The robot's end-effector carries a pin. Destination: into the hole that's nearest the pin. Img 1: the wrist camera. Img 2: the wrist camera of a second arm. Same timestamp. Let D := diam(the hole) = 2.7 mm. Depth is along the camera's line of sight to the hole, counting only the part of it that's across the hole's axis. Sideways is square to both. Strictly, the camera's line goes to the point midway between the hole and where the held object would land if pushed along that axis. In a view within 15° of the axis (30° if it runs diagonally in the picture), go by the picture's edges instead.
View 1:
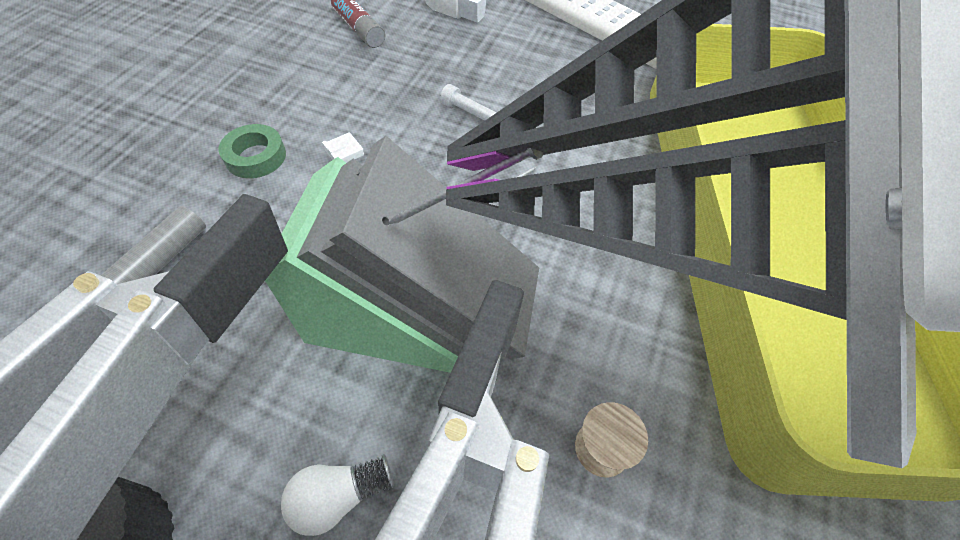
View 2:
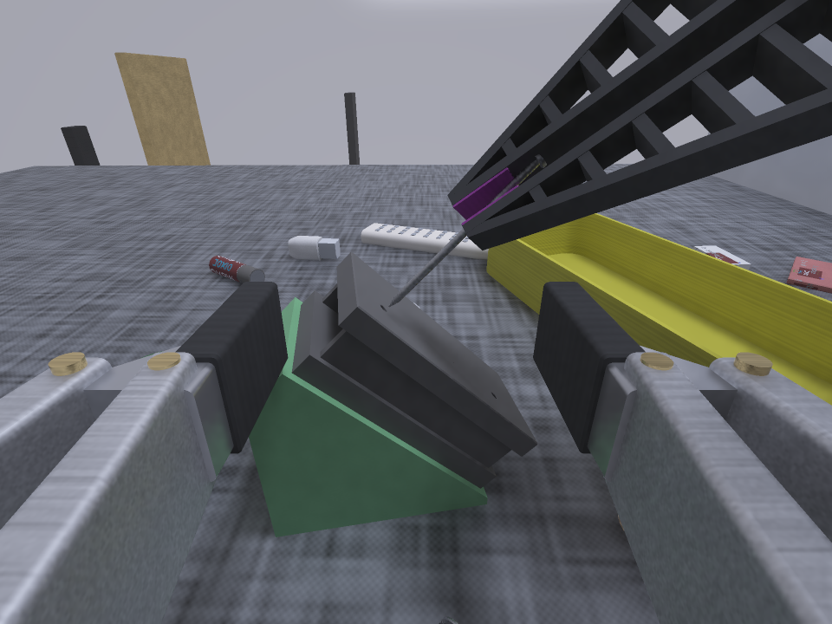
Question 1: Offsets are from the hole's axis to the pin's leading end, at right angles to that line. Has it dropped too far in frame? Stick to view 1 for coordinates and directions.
Yes

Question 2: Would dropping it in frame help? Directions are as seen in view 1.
No

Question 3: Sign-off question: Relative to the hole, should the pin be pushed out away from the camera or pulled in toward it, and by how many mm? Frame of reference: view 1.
Out away from the camera, 1.3 mm

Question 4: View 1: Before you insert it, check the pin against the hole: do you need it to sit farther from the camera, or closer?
Farther
